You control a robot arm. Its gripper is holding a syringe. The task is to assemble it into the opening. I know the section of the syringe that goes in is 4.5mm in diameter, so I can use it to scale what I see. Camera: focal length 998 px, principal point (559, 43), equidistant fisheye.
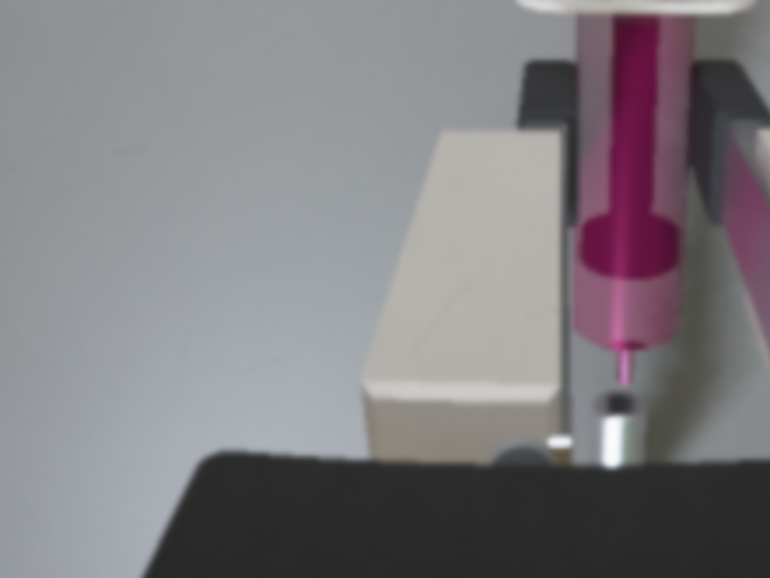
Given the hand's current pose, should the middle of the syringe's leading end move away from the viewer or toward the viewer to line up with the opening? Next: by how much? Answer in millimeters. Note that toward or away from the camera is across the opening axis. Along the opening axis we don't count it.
1.1 mm toward
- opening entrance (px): (618, 404)
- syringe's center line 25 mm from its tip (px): (628, 276)
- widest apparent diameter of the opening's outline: 36 px
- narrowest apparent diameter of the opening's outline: 20 px
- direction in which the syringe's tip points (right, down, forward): [0.00, 0.97, 0.24]
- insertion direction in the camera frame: [0.00, 0.97, 0.24]
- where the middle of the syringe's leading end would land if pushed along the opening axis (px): (624, 401)
